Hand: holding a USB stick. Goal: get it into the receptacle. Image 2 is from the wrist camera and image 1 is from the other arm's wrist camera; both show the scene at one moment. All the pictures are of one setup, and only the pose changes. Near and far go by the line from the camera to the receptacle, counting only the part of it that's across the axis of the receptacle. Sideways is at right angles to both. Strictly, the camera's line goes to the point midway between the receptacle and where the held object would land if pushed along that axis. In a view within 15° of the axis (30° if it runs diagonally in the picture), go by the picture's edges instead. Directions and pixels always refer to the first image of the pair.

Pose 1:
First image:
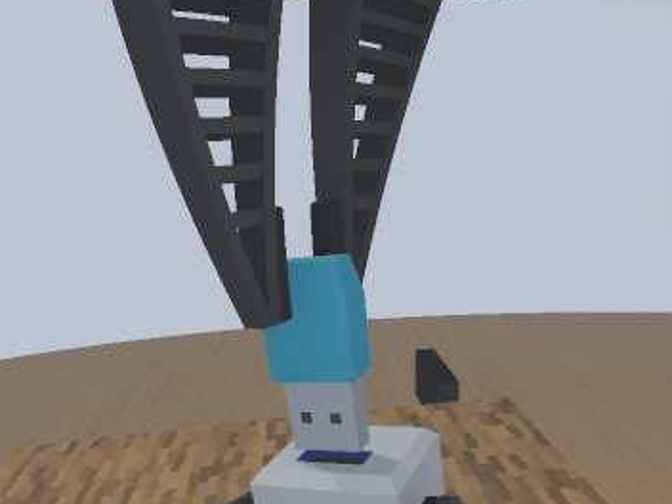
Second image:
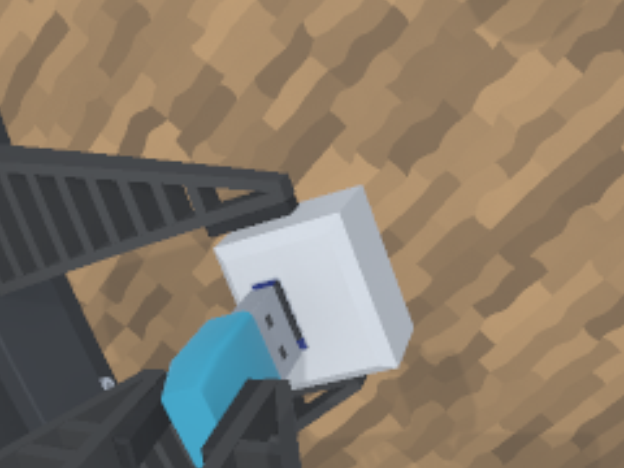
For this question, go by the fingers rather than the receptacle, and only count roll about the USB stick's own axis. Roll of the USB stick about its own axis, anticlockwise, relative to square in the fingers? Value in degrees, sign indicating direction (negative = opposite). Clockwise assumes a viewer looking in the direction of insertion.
17

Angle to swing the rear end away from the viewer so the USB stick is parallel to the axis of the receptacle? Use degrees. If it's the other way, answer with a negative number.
0

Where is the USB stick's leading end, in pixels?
(332, 445)

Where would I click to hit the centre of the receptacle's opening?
(334, 456)

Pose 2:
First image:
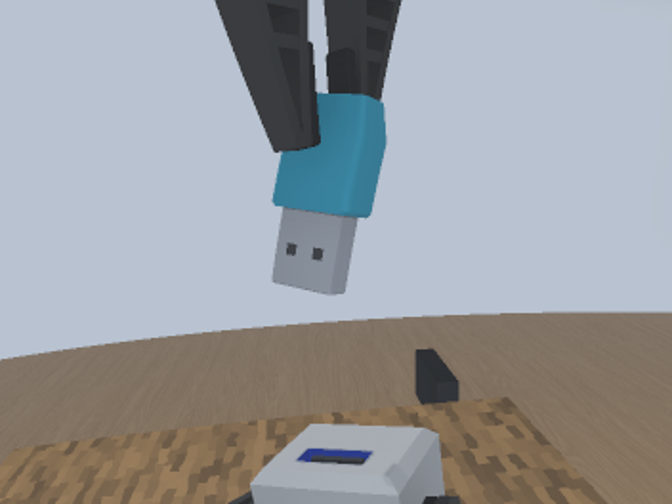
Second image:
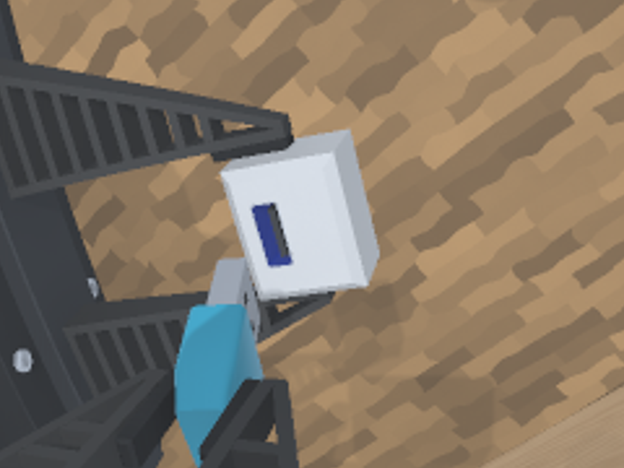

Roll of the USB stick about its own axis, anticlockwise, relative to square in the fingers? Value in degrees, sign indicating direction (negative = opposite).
-1

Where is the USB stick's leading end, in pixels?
(307, 287)

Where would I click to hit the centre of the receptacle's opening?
(334, 456)

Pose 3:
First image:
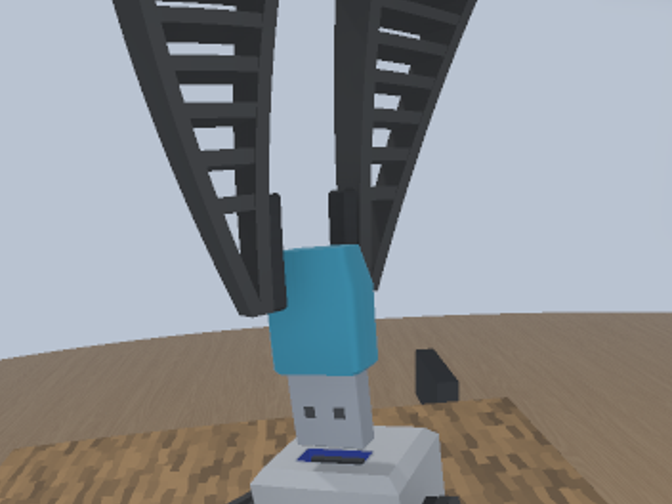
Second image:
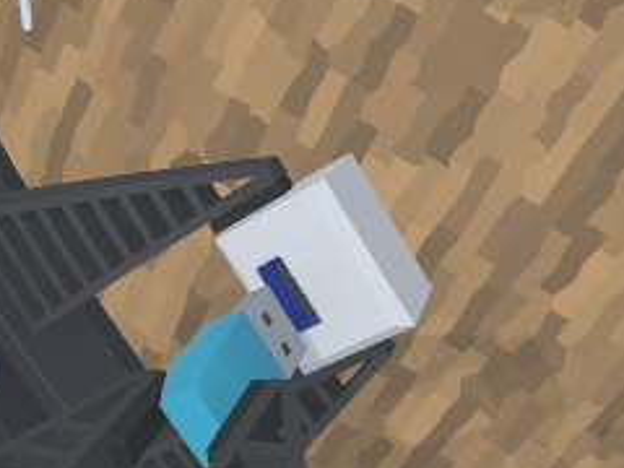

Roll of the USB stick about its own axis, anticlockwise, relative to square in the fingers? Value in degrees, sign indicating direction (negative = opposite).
27

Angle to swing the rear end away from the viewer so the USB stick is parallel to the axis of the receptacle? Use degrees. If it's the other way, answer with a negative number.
-2

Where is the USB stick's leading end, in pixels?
(335, 442)

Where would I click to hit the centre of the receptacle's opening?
(334, 456)

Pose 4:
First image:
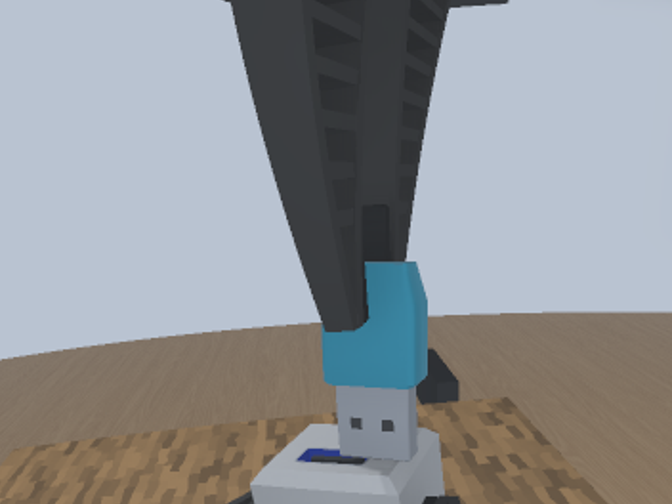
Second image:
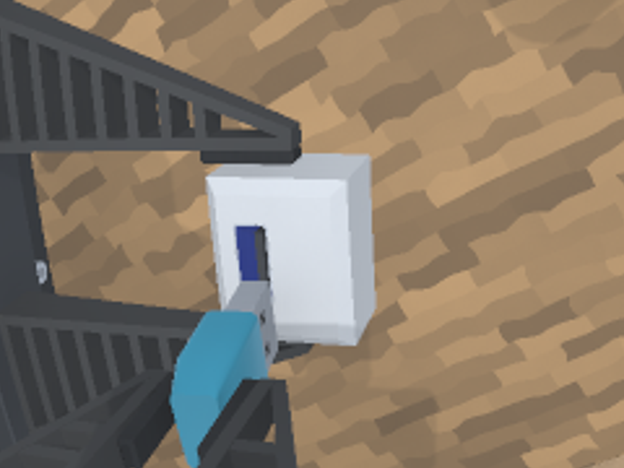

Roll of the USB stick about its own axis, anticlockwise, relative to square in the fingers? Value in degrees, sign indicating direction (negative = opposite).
0

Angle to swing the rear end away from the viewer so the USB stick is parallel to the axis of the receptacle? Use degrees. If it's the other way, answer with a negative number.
-3

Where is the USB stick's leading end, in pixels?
(378, 454)

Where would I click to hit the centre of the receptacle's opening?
(334, 456)

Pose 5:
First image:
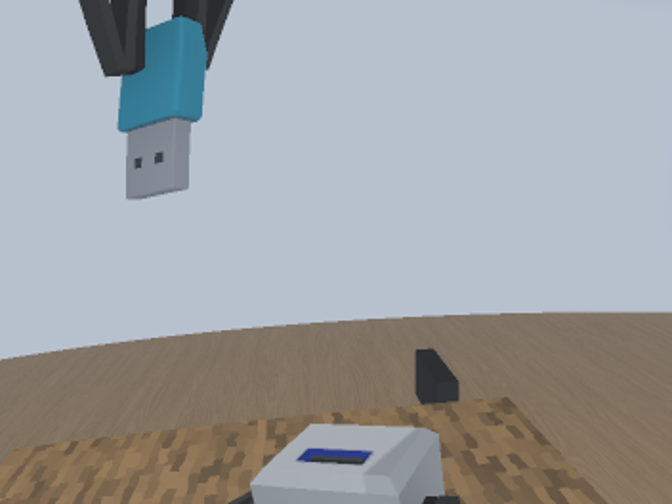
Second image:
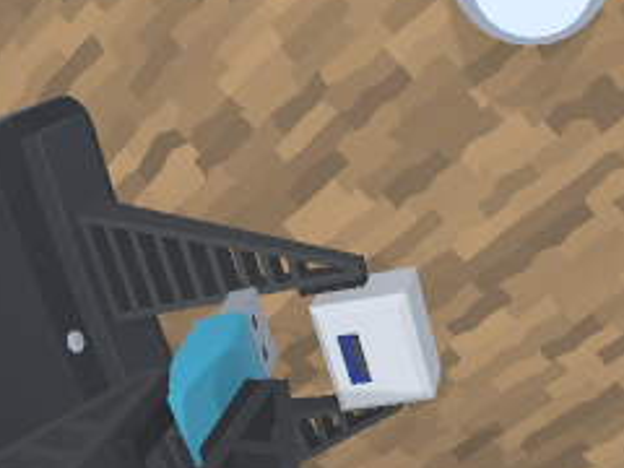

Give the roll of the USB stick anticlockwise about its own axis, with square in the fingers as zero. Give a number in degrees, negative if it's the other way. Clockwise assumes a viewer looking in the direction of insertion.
11

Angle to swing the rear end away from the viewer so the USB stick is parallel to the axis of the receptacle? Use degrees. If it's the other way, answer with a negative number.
-5

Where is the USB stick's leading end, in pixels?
(156, 194)

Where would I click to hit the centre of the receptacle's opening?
(334, 456)

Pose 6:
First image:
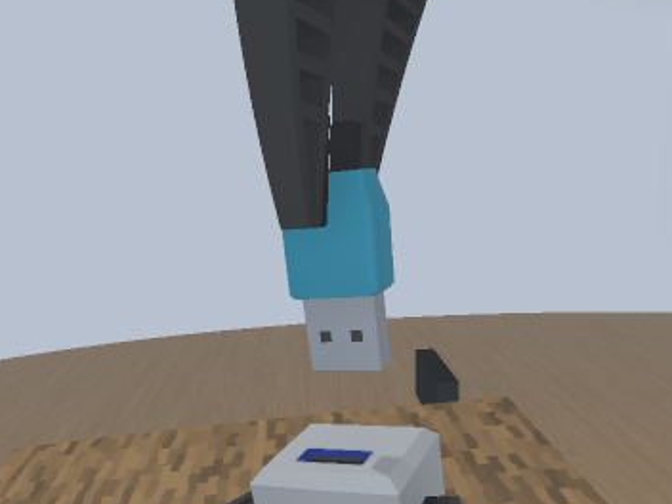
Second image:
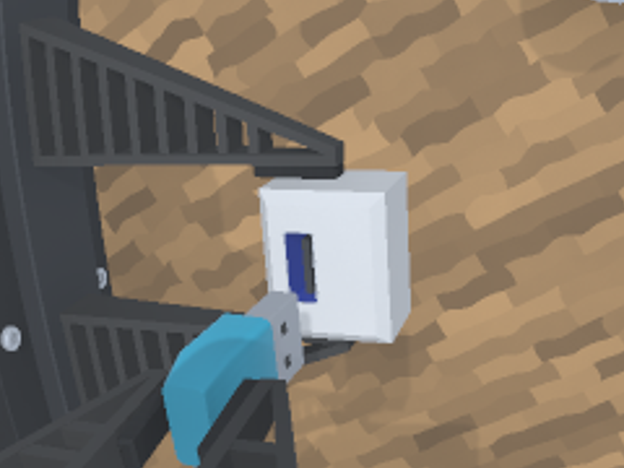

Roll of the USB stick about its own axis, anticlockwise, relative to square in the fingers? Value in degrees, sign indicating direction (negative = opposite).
0

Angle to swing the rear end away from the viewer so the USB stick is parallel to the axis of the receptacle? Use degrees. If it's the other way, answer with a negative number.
3

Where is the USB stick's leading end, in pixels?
(351, 366)

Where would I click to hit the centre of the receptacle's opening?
(334, 456)
